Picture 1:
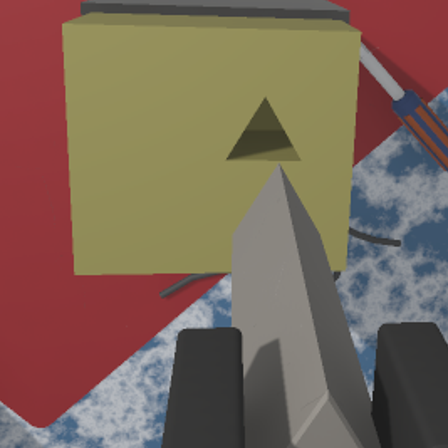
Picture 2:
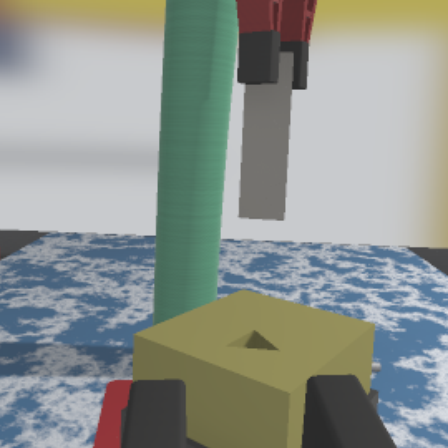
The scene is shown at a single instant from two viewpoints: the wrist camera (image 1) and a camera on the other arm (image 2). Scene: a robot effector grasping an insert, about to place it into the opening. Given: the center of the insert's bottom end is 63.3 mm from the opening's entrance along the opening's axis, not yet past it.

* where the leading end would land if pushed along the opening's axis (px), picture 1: (264, 135)
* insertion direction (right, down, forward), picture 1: [-0.10, -0.23, 0.97]
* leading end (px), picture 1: (277, 210)

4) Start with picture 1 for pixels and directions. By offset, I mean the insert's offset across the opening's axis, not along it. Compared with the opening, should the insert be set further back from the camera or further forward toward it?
Further back

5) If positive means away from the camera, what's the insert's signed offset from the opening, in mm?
-1.4 mm
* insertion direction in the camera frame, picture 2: [-0.04, 0.99, 0.10]
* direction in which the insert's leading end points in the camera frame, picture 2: [-0.05, 0.99, 0.10]
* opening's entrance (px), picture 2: (253, 341)
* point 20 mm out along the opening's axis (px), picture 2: (255, 303)

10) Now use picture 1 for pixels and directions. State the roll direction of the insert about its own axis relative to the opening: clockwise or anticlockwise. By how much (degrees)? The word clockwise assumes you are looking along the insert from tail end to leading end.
0°
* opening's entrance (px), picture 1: (264, 139)
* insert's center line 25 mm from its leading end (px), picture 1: (285, 260)
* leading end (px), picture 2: (261, 217)
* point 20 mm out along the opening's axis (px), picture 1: (267, 158)
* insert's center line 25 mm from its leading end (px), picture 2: (264, 166)
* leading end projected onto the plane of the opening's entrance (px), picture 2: (255, 342)

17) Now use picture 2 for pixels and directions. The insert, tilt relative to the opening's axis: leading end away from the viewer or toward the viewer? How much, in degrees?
0°

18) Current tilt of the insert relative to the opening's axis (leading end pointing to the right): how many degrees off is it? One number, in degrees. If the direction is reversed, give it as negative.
0
